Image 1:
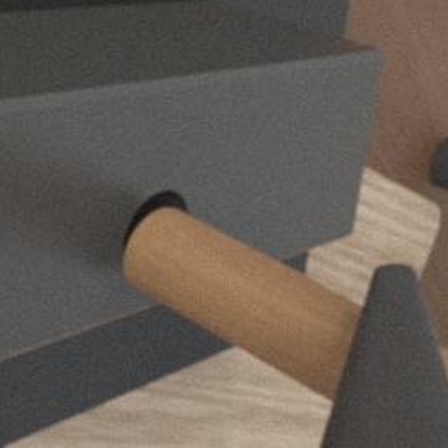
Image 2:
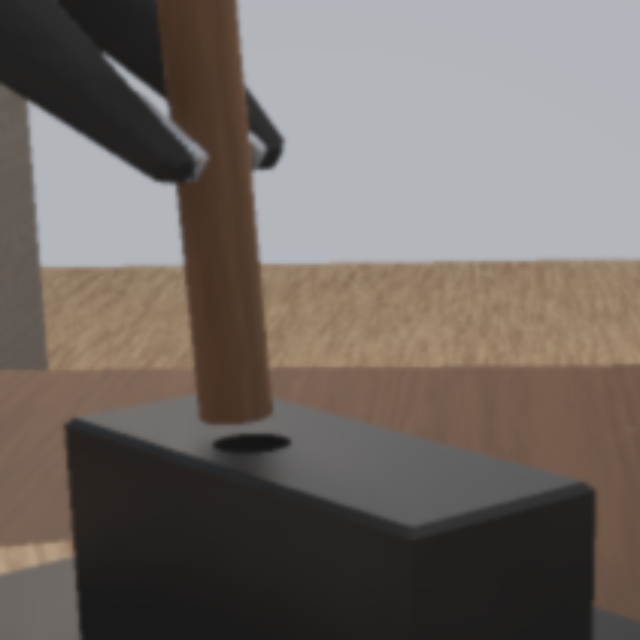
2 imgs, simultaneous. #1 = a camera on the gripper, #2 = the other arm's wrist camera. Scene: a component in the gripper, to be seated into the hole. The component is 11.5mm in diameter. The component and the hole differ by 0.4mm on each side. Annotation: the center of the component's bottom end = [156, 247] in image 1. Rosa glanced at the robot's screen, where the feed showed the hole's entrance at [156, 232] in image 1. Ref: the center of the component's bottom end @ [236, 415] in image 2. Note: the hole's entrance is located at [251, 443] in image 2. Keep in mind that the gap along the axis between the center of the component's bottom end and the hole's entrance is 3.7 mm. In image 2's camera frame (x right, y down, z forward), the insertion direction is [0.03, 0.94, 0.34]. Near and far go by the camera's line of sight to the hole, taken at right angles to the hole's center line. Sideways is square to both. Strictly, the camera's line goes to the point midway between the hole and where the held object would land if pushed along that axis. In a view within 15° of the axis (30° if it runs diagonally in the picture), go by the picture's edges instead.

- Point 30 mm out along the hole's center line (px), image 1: [327, 311]
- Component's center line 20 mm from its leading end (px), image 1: [266, 308]
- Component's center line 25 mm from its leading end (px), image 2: [220, 252]
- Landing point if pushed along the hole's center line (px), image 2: [237, 439]
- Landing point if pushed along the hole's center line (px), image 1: [137, 238]
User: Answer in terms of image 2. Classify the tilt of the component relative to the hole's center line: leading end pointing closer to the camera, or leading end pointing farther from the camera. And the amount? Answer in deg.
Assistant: 0.4° farther
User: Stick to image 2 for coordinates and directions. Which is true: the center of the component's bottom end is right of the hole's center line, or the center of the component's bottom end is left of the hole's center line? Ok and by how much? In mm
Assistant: 2 mm left
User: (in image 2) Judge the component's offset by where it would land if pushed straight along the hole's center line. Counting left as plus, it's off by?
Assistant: 2 mm
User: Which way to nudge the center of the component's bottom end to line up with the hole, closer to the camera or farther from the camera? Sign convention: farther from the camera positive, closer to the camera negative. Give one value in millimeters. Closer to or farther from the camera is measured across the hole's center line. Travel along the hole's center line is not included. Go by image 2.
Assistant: -3
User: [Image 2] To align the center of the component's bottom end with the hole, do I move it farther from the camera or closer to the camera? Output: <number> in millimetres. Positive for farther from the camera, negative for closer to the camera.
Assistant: -3
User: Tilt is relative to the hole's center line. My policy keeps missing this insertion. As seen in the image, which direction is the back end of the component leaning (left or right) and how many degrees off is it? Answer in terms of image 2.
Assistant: Left, 2.9 degrees
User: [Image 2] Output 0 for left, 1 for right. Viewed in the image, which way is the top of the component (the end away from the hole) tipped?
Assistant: 0
